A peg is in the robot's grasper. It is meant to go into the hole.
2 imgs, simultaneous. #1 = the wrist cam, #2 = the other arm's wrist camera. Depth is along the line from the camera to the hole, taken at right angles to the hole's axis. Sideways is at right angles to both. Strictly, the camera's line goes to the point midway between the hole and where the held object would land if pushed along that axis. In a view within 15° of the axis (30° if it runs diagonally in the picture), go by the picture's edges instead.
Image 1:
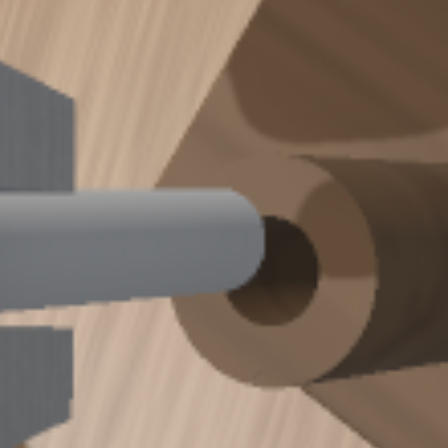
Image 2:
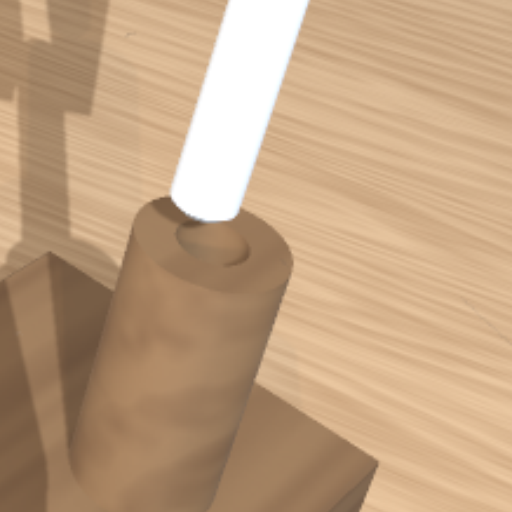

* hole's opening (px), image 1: (269, 271)
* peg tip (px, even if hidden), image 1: (226, 239)
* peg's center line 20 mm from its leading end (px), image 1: (53, 248)
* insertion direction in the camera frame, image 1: [0.46, -0.05, 0.89]
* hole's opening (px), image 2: (212, 242)
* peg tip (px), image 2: (201, 207)
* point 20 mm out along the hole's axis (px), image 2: (268, 63)
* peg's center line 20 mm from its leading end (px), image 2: (261, 23)
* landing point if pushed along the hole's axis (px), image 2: (191, 243)
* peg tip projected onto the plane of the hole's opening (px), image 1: (256, 239)

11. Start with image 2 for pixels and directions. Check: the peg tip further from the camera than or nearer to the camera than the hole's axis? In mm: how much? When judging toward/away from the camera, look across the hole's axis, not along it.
nearer, 1 mm

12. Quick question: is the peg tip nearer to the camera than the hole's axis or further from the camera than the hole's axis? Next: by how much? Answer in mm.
nearer, 1 mm

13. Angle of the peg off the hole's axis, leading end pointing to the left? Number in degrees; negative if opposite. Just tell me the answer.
0.8
